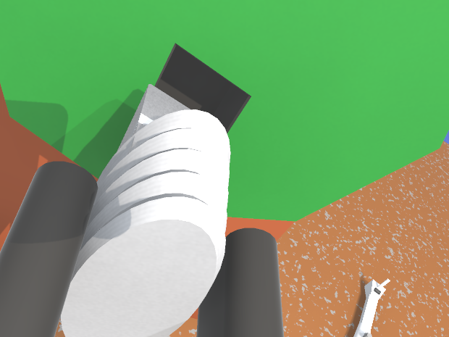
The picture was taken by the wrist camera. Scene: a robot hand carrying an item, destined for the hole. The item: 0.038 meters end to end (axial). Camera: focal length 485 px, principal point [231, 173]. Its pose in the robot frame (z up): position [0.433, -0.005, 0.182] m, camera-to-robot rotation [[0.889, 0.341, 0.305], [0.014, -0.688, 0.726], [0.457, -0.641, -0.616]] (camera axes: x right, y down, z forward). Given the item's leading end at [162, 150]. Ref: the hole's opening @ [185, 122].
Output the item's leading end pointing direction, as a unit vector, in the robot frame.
[0.00, 1.00, 0.04]
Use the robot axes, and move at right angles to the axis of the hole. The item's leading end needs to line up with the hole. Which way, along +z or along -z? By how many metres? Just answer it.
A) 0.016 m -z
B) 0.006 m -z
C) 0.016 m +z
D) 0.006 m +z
D
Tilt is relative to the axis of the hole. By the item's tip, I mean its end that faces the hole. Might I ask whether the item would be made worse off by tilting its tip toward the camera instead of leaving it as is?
Yes
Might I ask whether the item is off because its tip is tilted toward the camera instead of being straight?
Yes
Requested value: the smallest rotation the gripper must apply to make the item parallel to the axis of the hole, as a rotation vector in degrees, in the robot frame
[-2, 0, 0]
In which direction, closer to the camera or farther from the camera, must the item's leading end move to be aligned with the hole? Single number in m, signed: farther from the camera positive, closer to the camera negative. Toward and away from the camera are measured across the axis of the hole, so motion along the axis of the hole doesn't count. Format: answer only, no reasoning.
-0.005
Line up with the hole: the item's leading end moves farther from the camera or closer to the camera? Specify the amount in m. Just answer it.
closer, 0.005 m
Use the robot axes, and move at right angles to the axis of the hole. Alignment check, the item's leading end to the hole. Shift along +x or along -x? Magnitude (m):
+x, 0.003 m
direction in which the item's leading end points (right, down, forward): [0.04, -0.71, 0.70]
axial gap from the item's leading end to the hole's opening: 0.005 m
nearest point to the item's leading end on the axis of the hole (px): [183, 135]
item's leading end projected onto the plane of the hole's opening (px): [164, 137]
